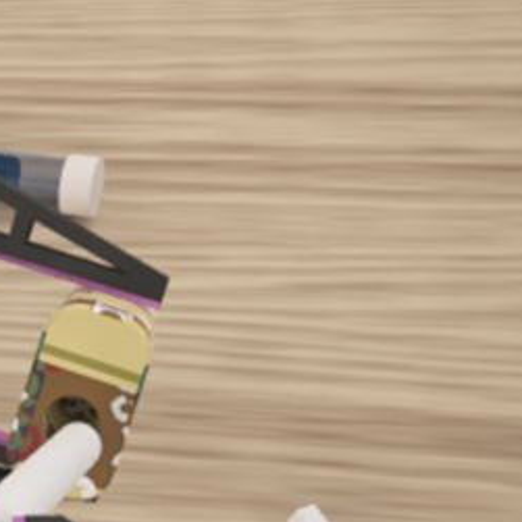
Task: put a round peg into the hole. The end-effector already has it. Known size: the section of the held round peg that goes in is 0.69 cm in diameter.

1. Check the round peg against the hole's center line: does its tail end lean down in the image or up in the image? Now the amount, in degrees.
Down, 1°

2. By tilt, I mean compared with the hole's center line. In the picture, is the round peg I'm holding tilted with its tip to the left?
No

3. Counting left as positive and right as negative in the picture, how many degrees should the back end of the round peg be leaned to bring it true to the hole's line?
-10°

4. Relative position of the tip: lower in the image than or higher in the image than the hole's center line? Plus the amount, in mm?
Lower, 3.1 mm

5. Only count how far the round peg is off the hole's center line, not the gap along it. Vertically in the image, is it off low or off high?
Low

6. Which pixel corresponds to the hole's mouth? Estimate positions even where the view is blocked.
(71, 423)

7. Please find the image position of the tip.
(78, 445)

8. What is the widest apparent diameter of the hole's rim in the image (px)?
58 px

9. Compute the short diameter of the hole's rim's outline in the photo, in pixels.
55 px

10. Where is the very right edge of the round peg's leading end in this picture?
(101, 447)

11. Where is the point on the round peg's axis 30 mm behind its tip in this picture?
(17, 505)

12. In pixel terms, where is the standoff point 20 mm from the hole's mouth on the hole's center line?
(58, 458)

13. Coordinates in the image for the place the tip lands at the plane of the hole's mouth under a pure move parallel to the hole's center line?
(79, 444)
